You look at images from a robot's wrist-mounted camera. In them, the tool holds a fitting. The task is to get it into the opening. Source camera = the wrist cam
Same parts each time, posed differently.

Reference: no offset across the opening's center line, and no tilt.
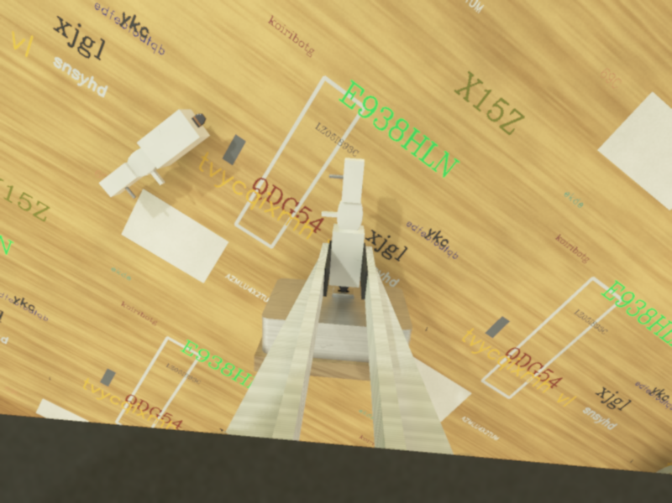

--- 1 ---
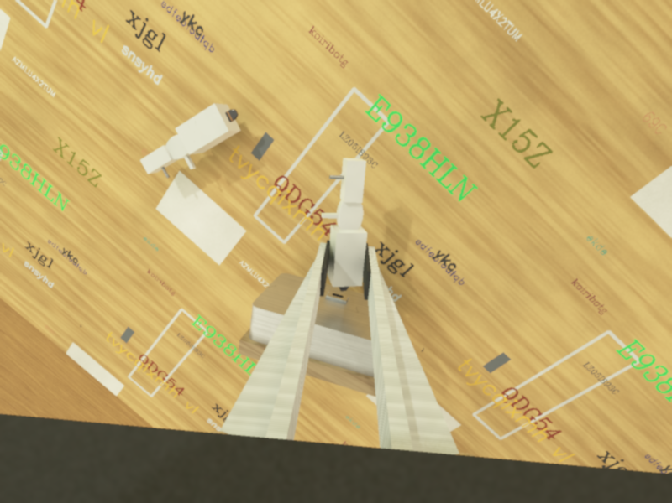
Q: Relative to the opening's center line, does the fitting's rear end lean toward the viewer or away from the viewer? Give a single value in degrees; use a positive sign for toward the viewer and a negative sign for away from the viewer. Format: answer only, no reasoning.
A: 0

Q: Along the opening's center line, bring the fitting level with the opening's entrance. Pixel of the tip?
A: [341, 299]

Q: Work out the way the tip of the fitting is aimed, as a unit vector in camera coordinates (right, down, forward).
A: [-0.07, 0.93, 0.37]
